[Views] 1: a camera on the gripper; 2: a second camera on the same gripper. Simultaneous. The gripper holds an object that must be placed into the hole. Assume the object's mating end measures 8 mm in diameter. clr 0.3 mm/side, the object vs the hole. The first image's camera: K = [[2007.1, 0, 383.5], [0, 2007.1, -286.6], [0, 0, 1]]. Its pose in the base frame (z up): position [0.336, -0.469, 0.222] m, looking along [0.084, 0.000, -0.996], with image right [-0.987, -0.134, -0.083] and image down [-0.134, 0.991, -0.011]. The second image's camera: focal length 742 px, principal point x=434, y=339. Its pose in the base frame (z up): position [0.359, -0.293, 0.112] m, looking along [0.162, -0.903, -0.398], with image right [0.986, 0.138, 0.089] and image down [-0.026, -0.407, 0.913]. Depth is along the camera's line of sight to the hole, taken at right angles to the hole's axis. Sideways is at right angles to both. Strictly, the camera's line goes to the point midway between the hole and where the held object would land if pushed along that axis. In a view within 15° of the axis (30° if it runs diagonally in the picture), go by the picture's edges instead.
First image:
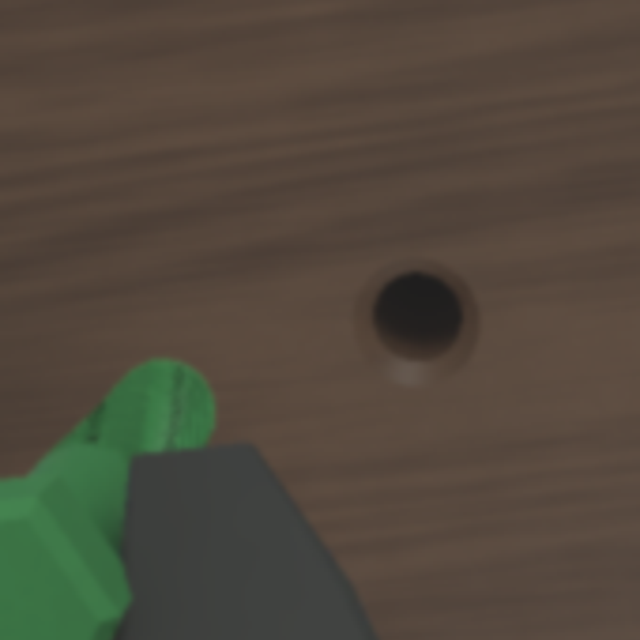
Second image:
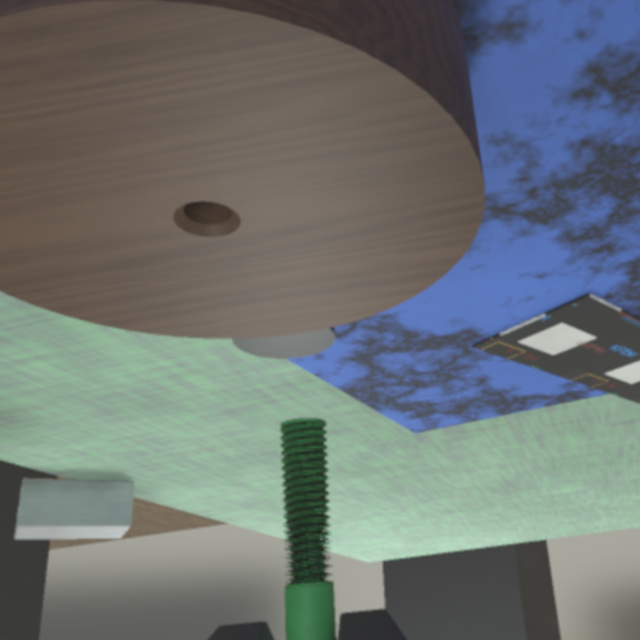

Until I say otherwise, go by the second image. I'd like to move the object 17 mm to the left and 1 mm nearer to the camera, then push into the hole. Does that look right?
No. Tilt the object's back end 6 deg nearer to the camera, pivoting on its tip. Then make that move, and guide it straight in.
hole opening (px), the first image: x=416, y=322
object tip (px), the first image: x=165, y=412
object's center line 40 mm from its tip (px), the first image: x=26, y=577
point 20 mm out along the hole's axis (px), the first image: x=400, y=391
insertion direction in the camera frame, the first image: [0.08, 0.01, 1.00]
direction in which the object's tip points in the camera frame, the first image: [0.08, 0.12, 0.99]
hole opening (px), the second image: x=207, y=219
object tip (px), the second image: x=303, y=422
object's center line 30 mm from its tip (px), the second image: x=310, y=610
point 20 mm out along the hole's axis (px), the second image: x=203, y=317
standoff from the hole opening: 39 mm
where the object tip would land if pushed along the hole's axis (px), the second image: x=299, y=225
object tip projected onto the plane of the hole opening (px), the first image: x=244, y=273
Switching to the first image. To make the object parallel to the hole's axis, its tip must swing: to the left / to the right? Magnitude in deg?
left, 2 deg
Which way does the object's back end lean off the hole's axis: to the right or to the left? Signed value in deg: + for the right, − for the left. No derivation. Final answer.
-2
